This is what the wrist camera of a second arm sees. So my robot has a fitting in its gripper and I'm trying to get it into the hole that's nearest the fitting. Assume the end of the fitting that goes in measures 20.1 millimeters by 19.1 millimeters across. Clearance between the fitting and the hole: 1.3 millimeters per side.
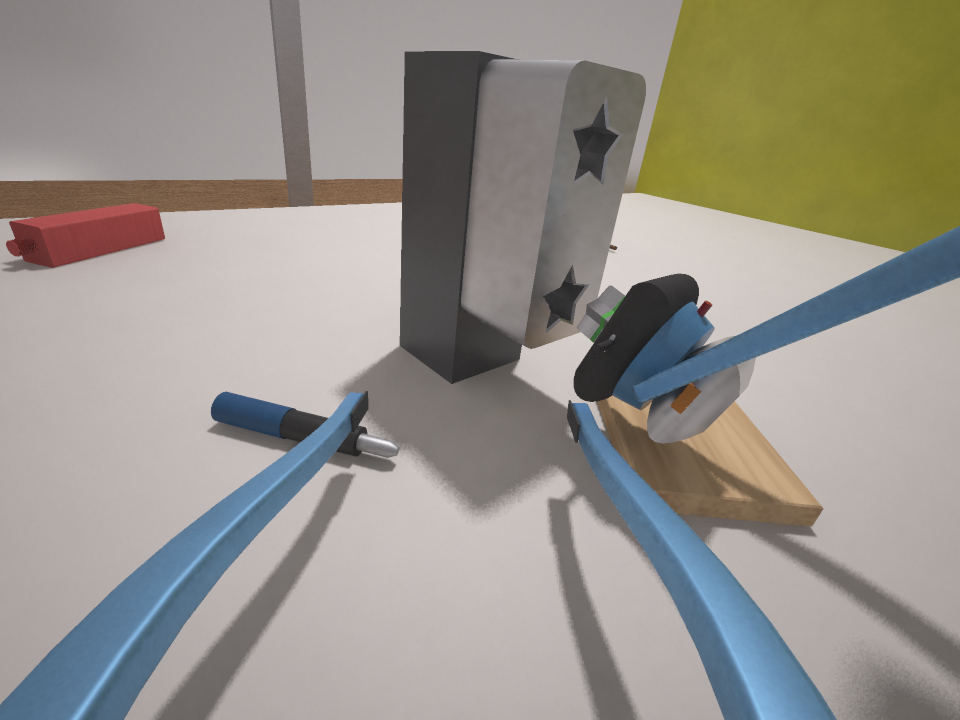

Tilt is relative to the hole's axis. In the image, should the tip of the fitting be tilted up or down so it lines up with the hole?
down
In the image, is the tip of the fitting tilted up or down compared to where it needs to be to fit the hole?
up
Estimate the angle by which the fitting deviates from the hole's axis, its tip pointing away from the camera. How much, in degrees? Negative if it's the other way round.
-11
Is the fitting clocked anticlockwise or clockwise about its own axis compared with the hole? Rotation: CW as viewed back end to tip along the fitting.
clockwise
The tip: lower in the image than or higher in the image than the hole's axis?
higher
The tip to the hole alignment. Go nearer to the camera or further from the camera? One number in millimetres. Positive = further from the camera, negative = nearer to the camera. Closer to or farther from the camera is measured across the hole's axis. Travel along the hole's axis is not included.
-2.5
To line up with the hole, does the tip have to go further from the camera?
no
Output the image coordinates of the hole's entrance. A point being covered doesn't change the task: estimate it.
x=565, y=301
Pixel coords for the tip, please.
x=595, y=307
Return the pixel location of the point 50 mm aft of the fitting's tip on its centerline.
x=708, y=396
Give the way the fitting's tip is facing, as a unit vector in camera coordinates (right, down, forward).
[-0.65, -0.64, 0.41]
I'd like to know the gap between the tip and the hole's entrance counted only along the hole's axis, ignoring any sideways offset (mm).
11.7 mm
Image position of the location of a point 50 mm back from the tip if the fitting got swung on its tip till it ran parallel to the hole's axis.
x=726, y=364
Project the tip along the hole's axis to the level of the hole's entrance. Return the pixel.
x=570, y=296
